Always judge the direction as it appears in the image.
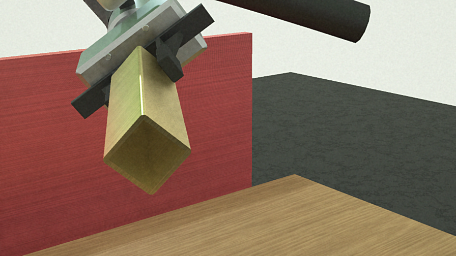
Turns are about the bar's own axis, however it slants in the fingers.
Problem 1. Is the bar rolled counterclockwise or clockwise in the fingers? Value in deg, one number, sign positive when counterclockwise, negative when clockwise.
12
